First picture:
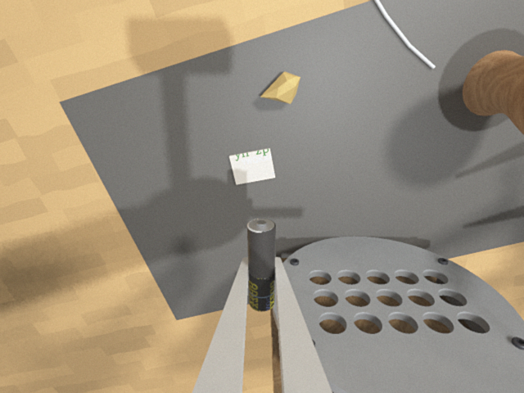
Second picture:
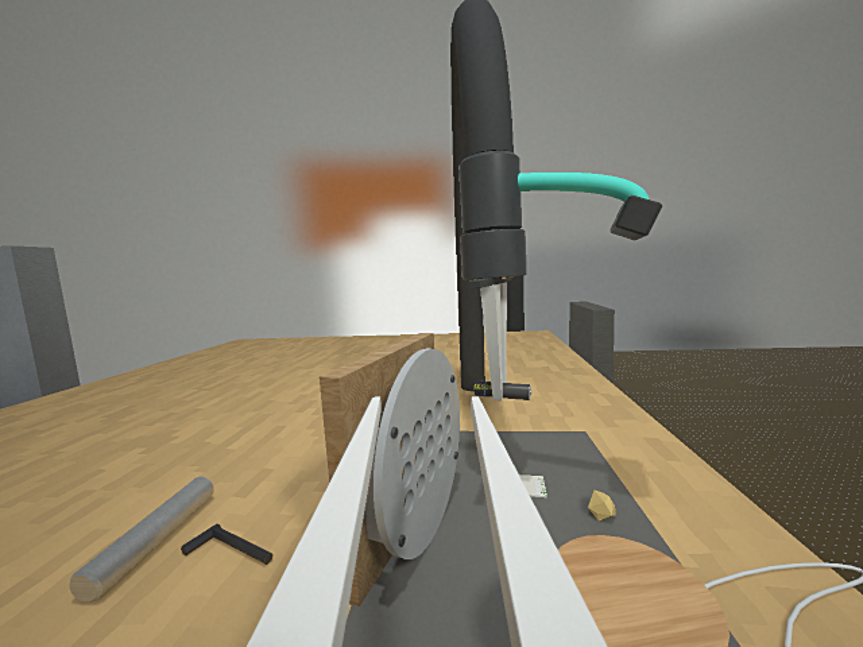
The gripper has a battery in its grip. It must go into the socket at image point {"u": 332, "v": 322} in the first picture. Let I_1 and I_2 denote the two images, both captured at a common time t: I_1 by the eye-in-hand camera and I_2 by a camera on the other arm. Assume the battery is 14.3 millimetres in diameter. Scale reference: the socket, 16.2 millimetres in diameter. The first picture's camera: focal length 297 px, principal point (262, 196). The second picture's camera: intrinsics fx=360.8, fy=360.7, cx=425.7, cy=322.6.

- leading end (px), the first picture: (261, 302)
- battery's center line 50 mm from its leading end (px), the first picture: (261, 224)
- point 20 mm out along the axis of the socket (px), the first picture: (335, 295)
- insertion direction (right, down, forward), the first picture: [0.00, 0.92, 0.40]
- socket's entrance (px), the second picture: (446, 401)
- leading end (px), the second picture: (475, 388)
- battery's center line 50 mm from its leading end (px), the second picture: (530, 392)
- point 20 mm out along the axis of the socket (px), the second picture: (468, 403)
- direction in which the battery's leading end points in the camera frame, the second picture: [-0.92, -0.01, 0.39]
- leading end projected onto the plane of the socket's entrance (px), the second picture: (460, 387)
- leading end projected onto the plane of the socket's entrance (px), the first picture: (261, 322)

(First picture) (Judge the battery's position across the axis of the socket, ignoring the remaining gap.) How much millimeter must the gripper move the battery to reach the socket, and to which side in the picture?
41 mm to the right
